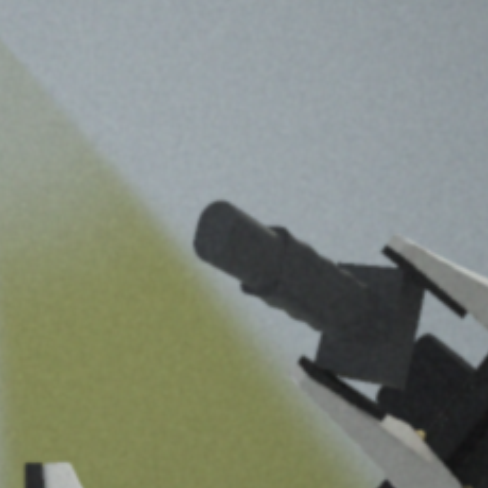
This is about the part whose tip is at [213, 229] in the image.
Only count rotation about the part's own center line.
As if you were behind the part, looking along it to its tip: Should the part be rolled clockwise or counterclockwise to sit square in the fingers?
Counterclockwise
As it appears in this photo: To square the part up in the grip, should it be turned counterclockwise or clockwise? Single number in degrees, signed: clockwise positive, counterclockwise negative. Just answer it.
29
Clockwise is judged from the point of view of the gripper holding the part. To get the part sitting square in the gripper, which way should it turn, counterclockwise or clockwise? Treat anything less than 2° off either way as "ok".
Counterclockwise
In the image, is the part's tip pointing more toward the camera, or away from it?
Toward
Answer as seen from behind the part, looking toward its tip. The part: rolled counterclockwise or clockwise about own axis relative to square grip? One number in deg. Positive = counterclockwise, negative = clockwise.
-29
